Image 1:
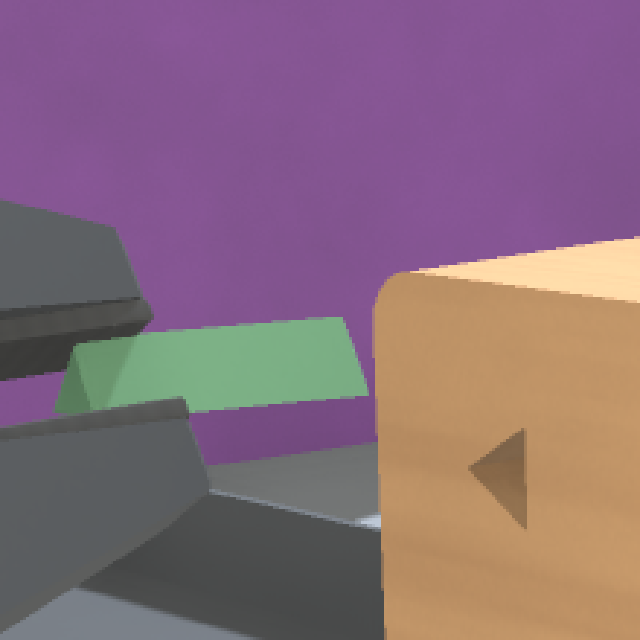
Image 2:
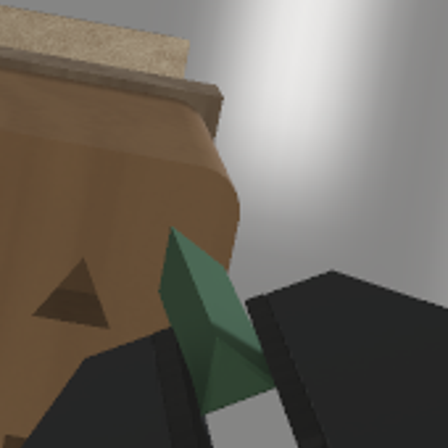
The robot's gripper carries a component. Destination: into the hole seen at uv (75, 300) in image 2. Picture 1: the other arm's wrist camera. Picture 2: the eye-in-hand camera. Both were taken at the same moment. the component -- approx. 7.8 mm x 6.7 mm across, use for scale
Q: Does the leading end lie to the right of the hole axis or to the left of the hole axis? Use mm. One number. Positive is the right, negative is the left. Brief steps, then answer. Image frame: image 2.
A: Leading end at (183, 259), hole at (75, 300)
Gap along the axis ≈ 9.5 mm
Pushed straight in, it lands at (175, 231)
Its miss has a component of 110.0 px to the right
Scale that way ≈ 8.42 px/mm
Offset = 110.0 / 8.42 = 13.1 mm
So: 13.1
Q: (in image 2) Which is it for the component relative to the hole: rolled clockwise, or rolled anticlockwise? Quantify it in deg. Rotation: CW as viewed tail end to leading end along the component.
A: anticlockwise, 31°
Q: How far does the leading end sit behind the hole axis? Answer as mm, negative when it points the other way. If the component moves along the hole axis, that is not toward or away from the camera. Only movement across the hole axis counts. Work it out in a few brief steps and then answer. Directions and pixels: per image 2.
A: Image 2: leading end at (183, 259), hole at (75, 300)
Image 1: leading end at (346, 365), hole at (505, 476)
Let g be the gap along the axis, d the offset away from image 2's camera, and s the offset to the right in image 2
s ≈ 13.1 mm
In image 2 it looks -3.9 mm out along the axis: 0.37 g + 0.92 d - 0.1 s = -3.9
In image 1 it looks 12.2 mm out along the axis: 0.79 g - 0.62 d + 0.05 s = 12.2
Solving: g = 9.4 mm, d = -6.6 mm
So: -6.6
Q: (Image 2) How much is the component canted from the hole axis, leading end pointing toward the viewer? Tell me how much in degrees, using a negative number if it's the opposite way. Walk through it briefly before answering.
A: Leading end at (183, 259)
20 mm back along its center line: (215, 337)
If it were straight, that would be at (204, 331)
The difference has a component of 7.5 px away from the viewer
At about 9.88 px/mm, that's 7.5 / 9.88 = 0.8 mm
Its tail end leans asin(0.8 / 20) = 2° that way, so its leading end points toward the viewer
So: 2
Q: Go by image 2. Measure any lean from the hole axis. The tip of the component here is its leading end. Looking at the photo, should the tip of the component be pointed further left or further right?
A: It should be pointed further right.
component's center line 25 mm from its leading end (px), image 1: (114, 387)
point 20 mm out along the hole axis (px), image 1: (325, 511)
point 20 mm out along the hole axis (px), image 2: (78, 373)
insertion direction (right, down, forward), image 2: [-0.01, -0.14, 0.99]
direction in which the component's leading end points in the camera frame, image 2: [-0.07, -0.17, 0.98]
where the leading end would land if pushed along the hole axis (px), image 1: (429, 351)
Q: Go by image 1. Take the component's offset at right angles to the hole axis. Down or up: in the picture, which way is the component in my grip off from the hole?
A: up
